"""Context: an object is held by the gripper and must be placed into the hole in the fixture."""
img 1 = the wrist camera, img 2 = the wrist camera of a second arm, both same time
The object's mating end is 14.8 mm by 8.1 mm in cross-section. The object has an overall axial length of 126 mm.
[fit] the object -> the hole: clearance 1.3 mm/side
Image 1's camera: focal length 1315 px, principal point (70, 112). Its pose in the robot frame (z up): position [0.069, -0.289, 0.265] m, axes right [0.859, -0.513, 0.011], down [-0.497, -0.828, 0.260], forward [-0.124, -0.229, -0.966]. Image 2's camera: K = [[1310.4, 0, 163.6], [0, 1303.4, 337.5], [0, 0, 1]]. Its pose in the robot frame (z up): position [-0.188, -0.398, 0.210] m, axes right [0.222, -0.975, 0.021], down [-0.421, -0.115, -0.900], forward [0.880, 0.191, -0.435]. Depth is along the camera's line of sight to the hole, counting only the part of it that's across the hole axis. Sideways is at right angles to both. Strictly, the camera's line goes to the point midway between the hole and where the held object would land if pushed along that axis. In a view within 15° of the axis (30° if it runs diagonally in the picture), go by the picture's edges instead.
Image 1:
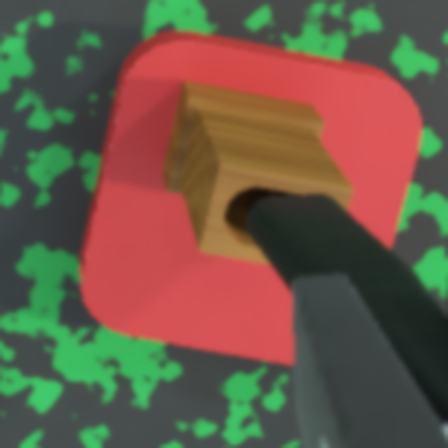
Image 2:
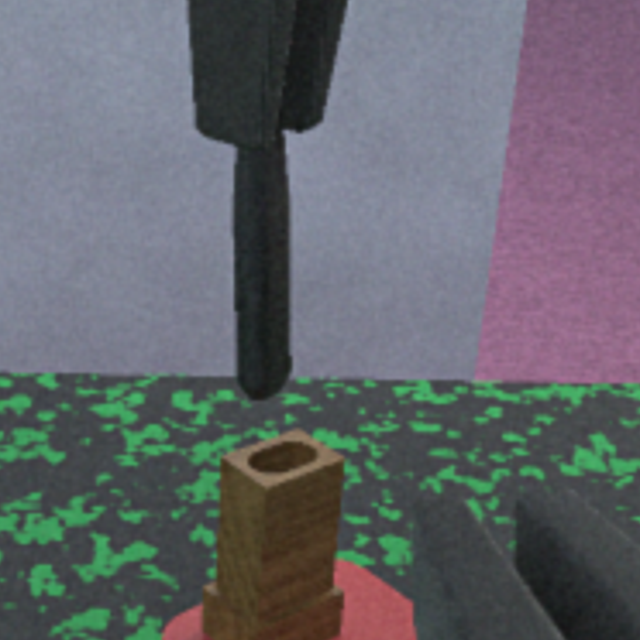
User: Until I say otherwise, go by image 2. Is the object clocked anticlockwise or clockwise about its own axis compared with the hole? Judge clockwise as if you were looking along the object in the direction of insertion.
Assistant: anticlockwise
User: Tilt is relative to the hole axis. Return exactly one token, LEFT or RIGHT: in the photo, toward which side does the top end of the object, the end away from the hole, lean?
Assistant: LEFT
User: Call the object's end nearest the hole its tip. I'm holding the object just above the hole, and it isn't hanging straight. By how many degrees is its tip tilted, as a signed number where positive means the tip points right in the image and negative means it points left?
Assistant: 4°
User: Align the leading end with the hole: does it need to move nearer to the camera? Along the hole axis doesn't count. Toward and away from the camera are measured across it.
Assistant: yes
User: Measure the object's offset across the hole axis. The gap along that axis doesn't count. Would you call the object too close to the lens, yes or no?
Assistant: No
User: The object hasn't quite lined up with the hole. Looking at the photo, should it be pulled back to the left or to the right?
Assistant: It should be pulled back to the right.
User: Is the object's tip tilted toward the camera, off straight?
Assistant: Yes.
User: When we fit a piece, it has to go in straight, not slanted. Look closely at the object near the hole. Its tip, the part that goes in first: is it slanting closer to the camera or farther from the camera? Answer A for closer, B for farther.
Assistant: A
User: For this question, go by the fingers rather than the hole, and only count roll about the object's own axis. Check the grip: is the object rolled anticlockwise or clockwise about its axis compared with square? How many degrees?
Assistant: 0°
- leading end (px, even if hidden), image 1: (289, 214)
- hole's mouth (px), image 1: (276, 220)
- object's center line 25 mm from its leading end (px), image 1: (327, 256)
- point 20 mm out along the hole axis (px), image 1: (297, 265)
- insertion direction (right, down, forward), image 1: [-0.01, -0.26, 0.97]
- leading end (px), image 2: (264, 393)
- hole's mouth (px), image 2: (283, 457)
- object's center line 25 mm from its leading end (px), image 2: (262, 285)
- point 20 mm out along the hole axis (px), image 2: (288, 377)
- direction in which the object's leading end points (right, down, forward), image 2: [0.04, 0.94, 0.34]
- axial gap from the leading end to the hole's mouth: 14.0 mm
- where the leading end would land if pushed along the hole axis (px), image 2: (261, 448)
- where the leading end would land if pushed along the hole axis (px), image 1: (274, 186)
